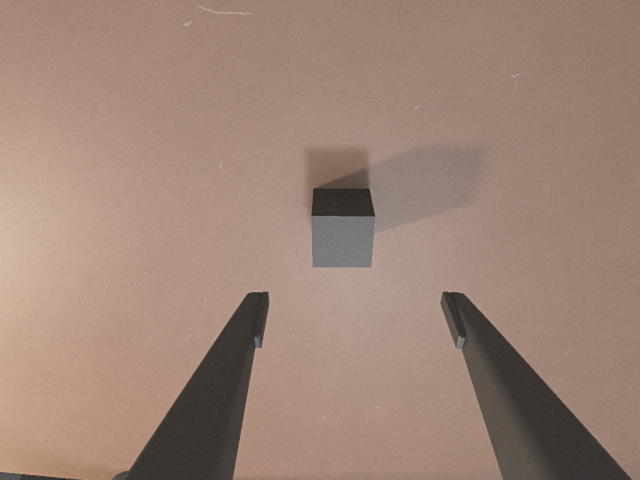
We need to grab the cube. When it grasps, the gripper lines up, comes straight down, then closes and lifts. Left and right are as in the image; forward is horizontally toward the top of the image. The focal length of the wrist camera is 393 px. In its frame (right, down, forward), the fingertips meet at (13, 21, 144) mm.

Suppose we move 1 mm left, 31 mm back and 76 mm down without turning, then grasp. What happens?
The fingers miss it, and close on air.

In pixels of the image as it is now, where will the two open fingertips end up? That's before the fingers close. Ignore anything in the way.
(288, 250) and (398, 250)

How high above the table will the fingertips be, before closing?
42 mm
